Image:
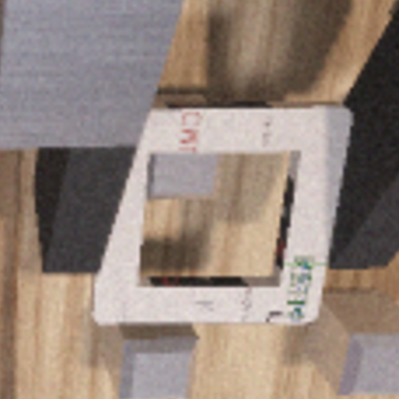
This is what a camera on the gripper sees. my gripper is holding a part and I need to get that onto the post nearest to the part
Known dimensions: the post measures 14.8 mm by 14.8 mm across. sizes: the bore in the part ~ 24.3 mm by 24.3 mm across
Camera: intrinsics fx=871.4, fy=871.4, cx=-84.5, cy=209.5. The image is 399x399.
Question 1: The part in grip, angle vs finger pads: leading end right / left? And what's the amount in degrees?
Hard to tell from this view: probably between 15 deg left and 20 deg right. A closer look or another angle would help.
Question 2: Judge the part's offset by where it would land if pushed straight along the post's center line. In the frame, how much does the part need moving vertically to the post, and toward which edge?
5.2 mm, toward the top edge
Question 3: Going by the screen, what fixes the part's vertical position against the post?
Bring it higher
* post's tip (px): (185, 166)
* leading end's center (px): (209, 212)
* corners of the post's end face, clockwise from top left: (157, 137), (219, 136), (212, 193), (151, 194)
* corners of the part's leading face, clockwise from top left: (102, 103), (342, 100), (306, 311), (88, 313)
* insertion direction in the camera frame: [-0.01, -0.42, 0.91]
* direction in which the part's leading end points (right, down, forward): [0.02, -0.38, 0.93]
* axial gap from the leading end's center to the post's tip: 8.3 mm
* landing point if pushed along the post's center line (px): (194, 192)
